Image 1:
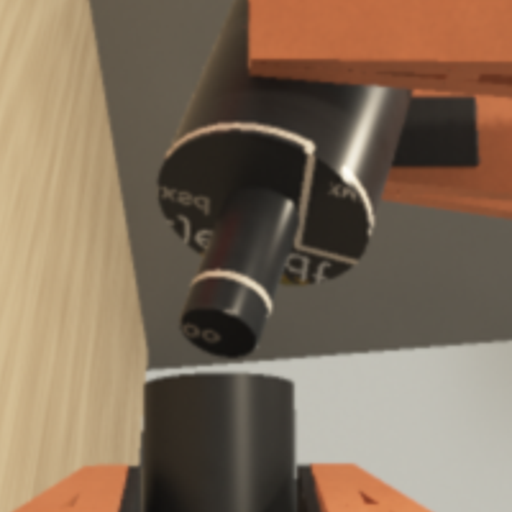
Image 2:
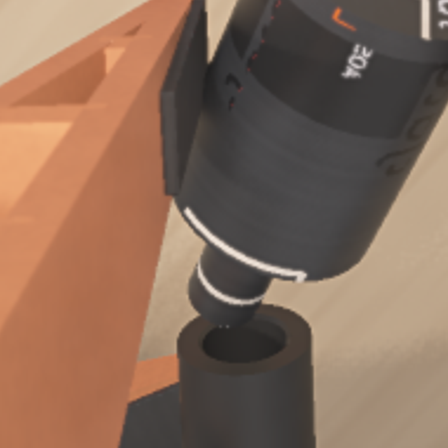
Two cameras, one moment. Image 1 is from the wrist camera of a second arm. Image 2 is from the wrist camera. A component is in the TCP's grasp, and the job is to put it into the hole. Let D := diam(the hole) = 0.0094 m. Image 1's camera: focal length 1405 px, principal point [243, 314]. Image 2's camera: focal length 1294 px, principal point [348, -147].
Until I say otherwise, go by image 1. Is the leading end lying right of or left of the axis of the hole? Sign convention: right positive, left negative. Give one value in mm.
0

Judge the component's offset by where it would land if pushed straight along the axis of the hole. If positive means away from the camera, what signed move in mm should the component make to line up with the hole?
+2 mm

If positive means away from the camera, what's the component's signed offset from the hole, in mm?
-2 mm

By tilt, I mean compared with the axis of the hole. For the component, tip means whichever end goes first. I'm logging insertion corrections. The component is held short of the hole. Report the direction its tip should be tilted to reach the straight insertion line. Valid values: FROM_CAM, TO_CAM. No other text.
FROM_CAM

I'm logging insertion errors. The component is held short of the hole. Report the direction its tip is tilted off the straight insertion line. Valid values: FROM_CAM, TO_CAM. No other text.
TO_CAM
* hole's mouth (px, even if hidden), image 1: [218, 385]
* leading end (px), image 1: [218, 333]
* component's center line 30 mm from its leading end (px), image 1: [295, 121]
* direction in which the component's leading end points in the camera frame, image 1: [-0.27, 0.77, -0.58]
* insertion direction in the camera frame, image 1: [0.01, 0.98, -0.22]
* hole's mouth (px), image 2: [244, 337]
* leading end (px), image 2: [221, 297]
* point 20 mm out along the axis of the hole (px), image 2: [237, 166]
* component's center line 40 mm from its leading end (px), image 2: [358, 17]
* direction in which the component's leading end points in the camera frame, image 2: [-0.37, 0.82, 0.43]
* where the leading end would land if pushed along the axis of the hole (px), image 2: [223, 337]
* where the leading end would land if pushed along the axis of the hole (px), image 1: [218, 381]
